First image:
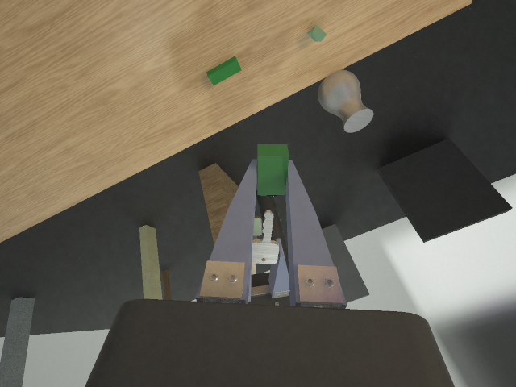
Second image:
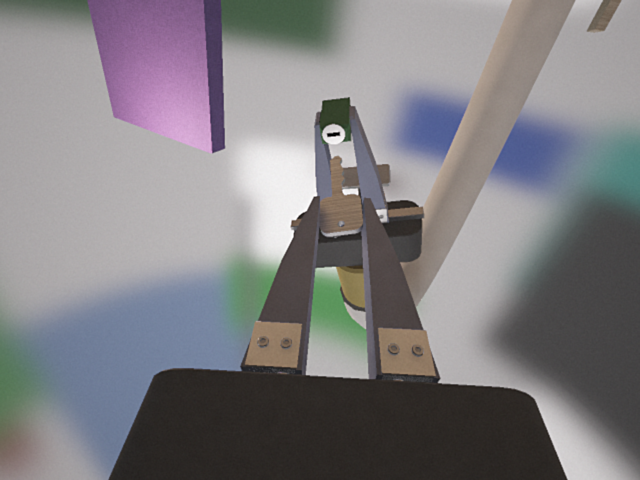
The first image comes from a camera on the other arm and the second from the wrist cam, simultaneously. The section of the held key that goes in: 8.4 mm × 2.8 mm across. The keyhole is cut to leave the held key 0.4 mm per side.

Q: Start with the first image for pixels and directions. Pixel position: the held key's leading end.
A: (268, 211)
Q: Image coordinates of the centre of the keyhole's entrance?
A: (272, 189)
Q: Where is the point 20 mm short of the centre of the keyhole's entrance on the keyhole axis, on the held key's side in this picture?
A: (271, 209)
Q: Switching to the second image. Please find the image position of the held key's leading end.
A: (336, 157)
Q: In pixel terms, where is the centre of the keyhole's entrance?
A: (333, 134)
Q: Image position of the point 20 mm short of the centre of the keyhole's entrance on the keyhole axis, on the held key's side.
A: (332, 153)
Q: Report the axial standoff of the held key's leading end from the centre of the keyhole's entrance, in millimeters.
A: 17.9 mm
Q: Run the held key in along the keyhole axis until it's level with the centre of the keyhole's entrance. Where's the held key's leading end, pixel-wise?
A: (337, 140)
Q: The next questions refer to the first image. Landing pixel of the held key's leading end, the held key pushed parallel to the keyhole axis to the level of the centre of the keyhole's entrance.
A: (269, 194)
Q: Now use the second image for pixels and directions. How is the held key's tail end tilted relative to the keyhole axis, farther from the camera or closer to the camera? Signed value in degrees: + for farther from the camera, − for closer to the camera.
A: 10
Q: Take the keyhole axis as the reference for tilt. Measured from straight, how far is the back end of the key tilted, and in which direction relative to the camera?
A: 10°, away from the camera
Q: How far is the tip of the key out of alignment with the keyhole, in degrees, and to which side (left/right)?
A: 5 degrees, left
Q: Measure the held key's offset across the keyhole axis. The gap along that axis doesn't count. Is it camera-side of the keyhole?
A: No.
